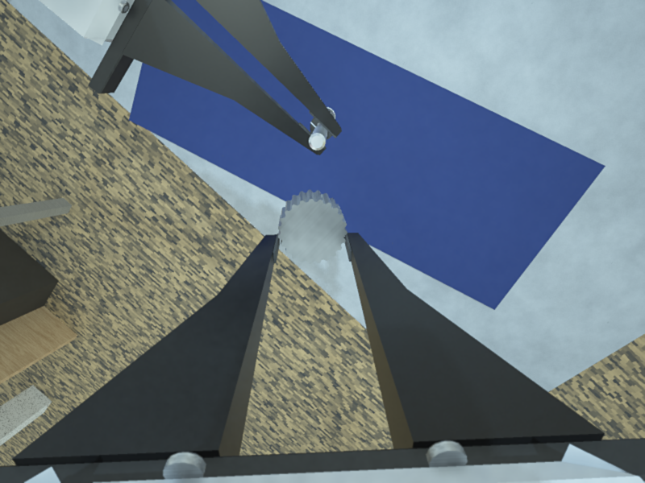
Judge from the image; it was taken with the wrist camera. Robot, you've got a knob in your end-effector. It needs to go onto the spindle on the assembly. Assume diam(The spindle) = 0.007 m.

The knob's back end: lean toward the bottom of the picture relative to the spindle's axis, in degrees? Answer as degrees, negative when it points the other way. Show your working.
Leading end at (311, 220)
10 mm back along its center line: (312, 227)
If it were straight, that would be at (309, 228)
The difference has a component of 0.8 px toward the top of the picture
At about 2.17 px/mm, that's 0.8 / 2.17 = 0.4 mm
Its back end leans asin(0.4 / 10) = 2° that way, so its leading end points toward the bottom of the picture
Answer: -2

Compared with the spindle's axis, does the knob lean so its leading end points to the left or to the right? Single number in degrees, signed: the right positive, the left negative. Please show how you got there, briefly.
Leading end at (311, 220)
10 mm back along its center line: (312, 227)
If it were straight, that would be at (309, 228)
The difference has a component of 2.5 px to the right
At about 2.35 px/mm, that's 2.5 / 2.35 = 1.1 mm
Its back end leans asin(1.1 / 10) = 6° that way, so its leading end points to the left
Answer: -6

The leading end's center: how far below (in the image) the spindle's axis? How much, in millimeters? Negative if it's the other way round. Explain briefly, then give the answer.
Leading end at (311, 220), spindle at (317, 142)
Gap along the axis ≈ 1.7 mm
Pushed straight on, it lands at (311, 219)
Its miss has a component of 77.0 px toward the bottom of the picture
Scale that way ≈ 2.25 px/mm
Offset = 77.0 / 2.25 = 34.2 mm
Answer: 34.2
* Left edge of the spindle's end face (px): (311, 141)
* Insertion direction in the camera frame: [0.04, -0.41, 0.91]
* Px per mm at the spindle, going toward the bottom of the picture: 2.5
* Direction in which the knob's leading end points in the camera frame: [-0.07, -0.38, 0.92]
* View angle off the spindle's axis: 8 degrees
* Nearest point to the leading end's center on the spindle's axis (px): (316, 142)
